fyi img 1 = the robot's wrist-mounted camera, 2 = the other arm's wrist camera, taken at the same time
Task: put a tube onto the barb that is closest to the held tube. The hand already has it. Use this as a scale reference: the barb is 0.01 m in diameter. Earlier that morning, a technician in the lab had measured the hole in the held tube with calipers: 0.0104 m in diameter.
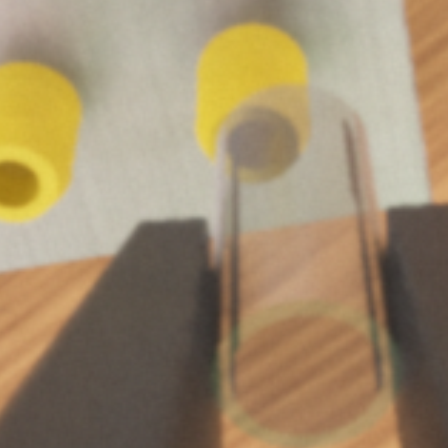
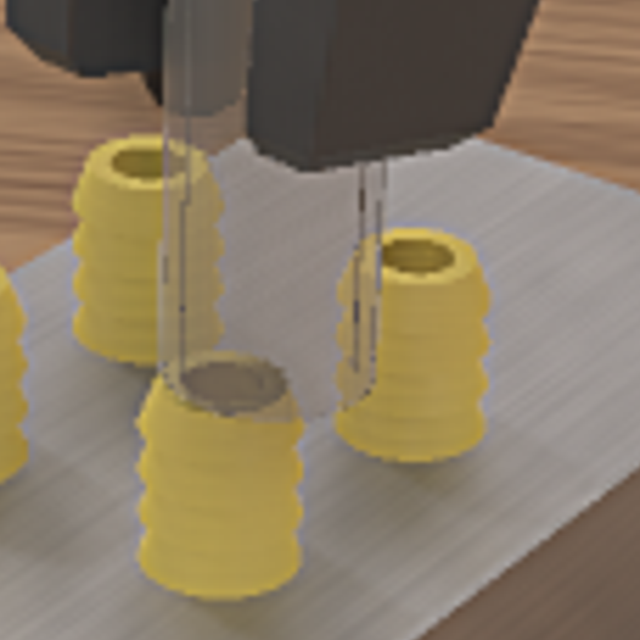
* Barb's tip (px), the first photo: [254, 145]
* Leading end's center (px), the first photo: [293, 150]
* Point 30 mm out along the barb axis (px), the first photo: [259, 371]
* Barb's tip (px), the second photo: [222, 382]
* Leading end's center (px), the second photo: [267, 373]
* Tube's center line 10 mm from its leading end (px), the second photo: [273, 224]
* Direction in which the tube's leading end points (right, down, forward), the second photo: [-0.11, 0.84, 0.52]
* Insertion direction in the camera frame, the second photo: [-0.10, 0.83, 0.54]
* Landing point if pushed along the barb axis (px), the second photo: [266, 398]
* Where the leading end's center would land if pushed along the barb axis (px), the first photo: [292, 139]

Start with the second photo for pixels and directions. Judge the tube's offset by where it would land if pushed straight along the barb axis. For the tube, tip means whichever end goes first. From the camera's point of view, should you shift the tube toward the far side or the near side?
The far side

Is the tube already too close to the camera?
Yes

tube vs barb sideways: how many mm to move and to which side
2.7 mm, left

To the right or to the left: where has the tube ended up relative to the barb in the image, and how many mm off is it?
To the right, 2.7 mm

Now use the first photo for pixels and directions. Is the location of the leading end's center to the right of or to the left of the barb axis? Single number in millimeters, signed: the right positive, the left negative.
3.3

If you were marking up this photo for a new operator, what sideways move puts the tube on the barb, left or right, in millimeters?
Left, 3.3 mm

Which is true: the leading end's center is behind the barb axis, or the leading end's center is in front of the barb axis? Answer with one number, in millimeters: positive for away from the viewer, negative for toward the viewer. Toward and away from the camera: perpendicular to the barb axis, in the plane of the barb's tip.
-0.4
